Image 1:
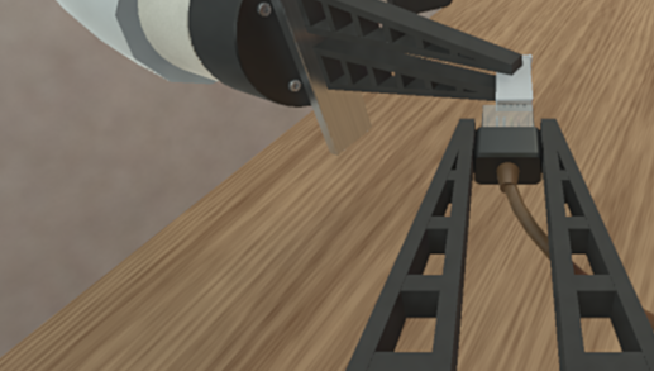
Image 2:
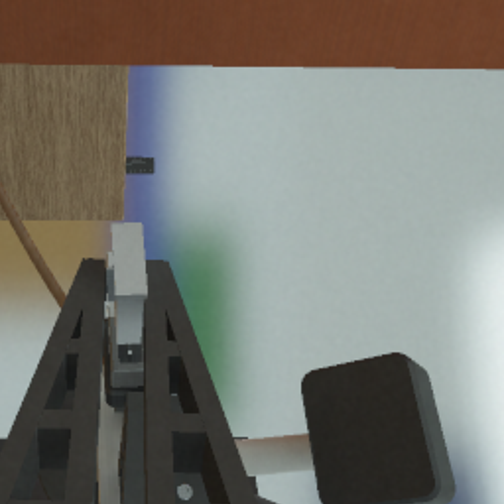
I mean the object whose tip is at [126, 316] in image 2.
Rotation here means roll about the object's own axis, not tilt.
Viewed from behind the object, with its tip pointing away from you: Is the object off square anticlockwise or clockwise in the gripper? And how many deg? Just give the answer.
anticlockwise, 5 deg

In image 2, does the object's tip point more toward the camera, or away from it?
away
